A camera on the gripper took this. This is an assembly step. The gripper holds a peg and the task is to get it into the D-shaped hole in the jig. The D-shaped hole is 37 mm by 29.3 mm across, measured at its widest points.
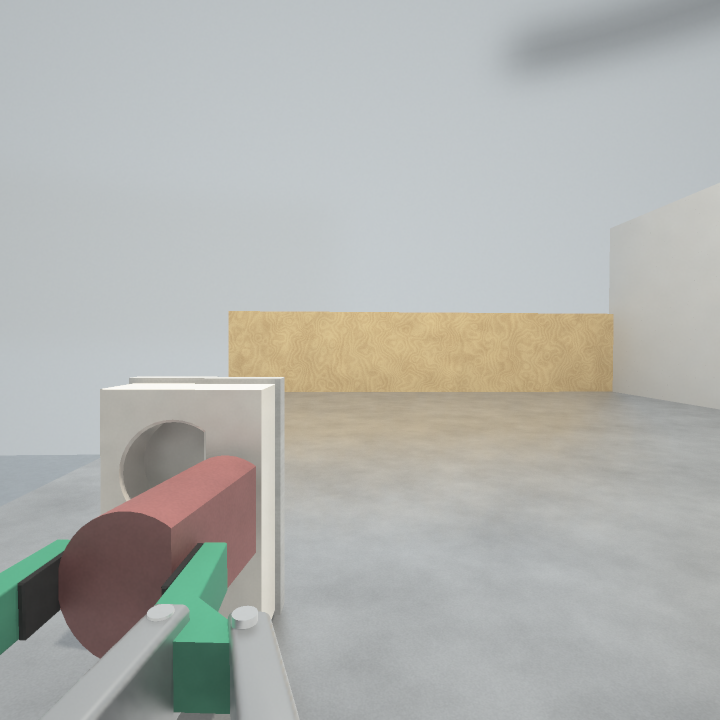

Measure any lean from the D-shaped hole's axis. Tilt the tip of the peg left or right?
Left
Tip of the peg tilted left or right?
Right
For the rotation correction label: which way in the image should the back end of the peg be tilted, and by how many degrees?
Right, 7°
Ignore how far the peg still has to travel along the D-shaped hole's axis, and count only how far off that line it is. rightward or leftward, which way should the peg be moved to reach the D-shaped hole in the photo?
leftward
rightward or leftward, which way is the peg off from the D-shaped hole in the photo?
rightward
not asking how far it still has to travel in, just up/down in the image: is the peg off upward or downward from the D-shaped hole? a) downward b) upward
a
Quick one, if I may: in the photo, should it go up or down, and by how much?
Up, 9.9 mm
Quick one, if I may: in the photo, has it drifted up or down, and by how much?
Down, 9.9 mm
